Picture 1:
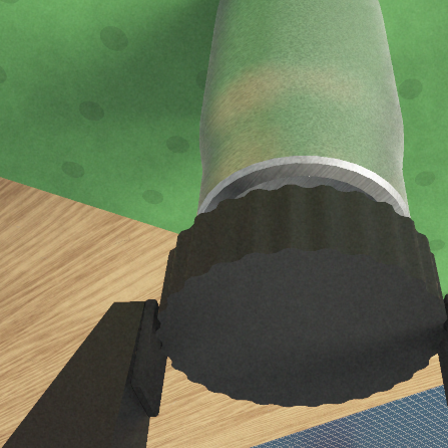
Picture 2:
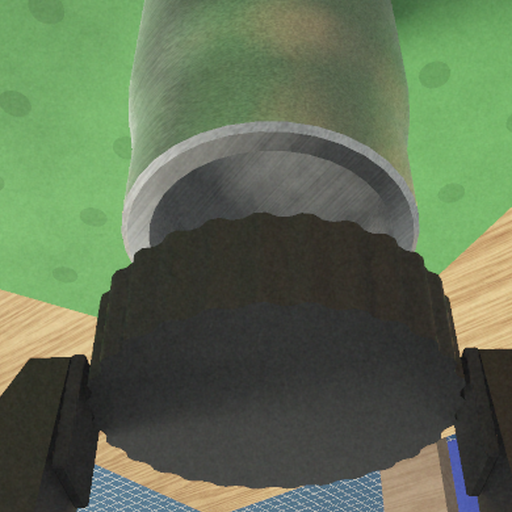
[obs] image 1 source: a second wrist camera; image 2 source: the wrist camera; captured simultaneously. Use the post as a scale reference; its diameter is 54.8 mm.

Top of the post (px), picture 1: (304, 241)
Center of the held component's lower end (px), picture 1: (303, 283)
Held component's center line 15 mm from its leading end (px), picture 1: (303, 338)
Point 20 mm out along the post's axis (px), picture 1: (305, 306)
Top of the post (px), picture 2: (272, 246)
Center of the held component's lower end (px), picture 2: (277, 333)
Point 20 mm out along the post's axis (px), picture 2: (273, 333)
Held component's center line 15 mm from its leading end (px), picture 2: (278, 408)
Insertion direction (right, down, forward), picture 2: [-0.05, -0.79, 0.61]
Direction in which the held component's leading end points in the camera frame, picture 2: [-0.05, -0.81, 0.58]
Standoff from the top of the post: 16.8 mm
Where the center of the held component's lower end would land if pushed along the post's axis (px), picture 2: (275, 262)
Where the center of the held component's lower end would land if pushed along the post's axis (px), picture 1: (302, 229)
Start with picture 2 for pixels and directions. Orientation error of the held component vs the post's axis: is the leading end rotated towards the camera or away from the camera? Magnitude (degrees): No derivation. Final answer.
Towards, 2 deg
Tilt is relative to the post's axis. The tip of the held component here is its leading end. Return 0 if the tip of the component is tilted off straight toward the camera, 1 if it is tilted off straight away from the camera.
0
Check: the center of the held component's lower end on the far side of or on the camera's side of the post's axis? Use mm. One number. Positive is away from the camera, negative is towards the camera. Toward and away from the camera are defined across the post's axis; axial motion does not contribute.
4.6
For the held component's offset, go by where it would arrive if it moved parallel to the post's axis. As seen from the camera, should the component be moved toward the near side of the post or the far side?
near
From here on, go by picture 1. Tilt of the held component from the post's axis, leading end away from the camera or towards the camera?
Away
